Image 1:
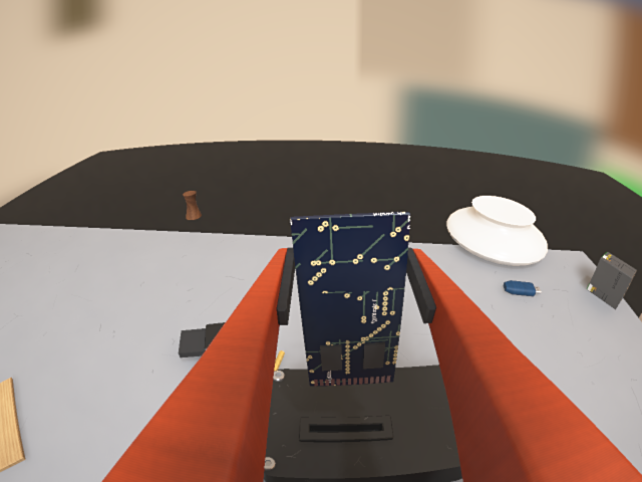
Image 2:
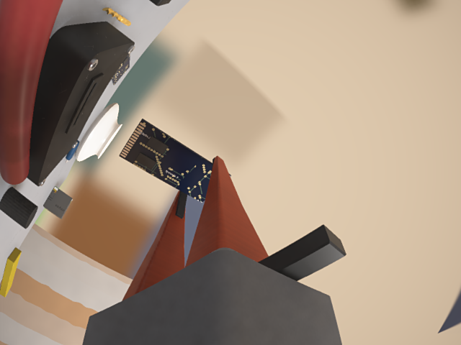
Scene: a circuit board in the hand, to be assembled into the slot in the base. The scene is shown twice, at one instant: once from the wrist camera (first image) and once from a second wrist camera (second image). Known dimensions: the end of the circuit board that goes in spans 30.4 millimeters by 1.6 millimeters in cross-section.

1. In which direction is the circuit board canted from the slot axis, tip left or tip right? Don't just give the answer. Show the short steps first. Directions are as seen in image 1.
Tip at (351, 383)
50 mm back along its center line: (351, 266)
If it were straight, that would be at (363, 272)
The difference has a component of 12.4 px left
At about 3.74 px/mm, that's 12.4 / 3.74 = 3.3 mm
Its tail end leans asin(3.3 / 50) = 4° that way, so its tip points right
So: right
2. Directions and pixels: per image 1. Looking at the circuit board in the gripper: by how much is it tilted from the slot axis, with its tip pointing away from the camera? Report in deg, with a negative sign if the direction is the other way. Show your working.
Tip at (351, 383)
50 mm back along its center line: (351, 266)
If it were straight, that would be at (363, 272)
The difference has a component of 6.2 px farther from the camera
At about 2.15 px/mm, that's 6.2 / 2.15 = 2.9 mm
Its tail end leans asin(2.9 / 50) = 3° that way, so its tip points closer to the camera
So: -3
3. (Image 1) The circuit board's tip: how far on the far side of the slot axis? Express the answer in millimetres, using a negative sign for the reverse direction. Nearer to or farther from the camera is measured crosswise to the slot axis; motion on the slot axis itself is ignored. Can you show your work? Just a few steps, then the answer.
Image 1: tip at (351, 383), slot at (346, 428)
Image 2: tip at (129, 138), slot at (84, 105)
Let g be the gap along the axis, d the offset away from image 1's camera, and s the offset to the right in image 1
s ≈ -0.1 mm
In image 1 it looks 16.7 mm out along the axis: 0.45 g + 0.89 d = 16.7
In image 2 it looks 33.0 mm out along the axis: 0.97 g + 0.2 d + 0.1 s = 33.0
Solving: g = 33.7 mm, d = 1.7 mm
So: 1.7
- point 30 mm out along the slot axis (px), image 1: (351, 392)
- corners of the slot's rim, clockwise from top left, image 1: (309, 424), (382, 423), (383, 429), (309, 431)
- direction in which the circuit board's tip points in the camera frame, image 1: [0.06, 0.89, 0.44]
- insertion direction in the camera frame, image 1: [0.00, 0.86, 0.50]
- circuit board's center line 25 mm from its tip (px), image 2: (164, 159)
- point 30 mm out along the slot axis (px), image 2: (123, 135)
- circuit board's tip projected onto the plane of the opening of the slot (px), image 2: (85, 104)
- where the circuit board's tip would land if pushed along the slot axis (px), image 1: (346, 424)
